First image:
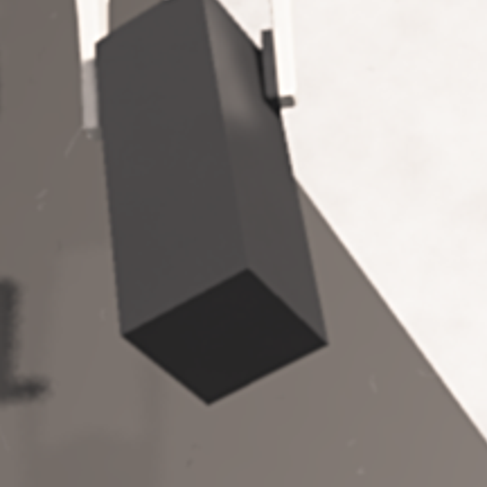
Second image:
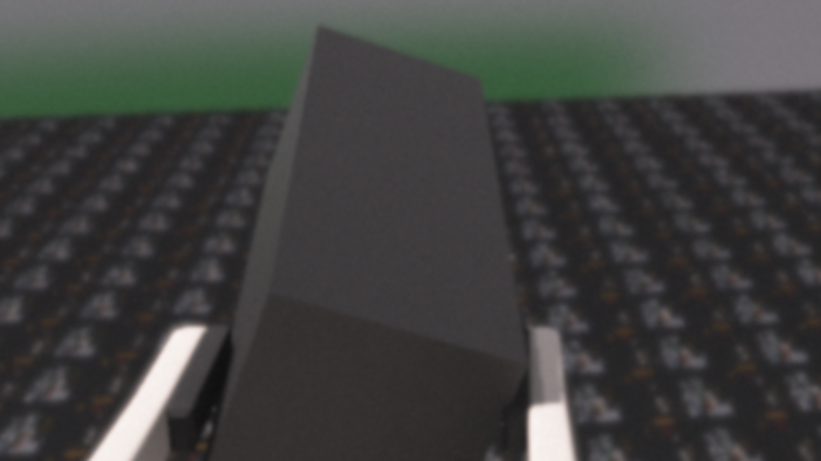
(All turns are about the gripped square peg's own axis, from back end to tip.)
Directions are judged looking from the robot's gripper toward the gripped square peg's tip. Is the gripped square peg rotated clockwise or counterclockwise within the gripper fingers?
clockwise
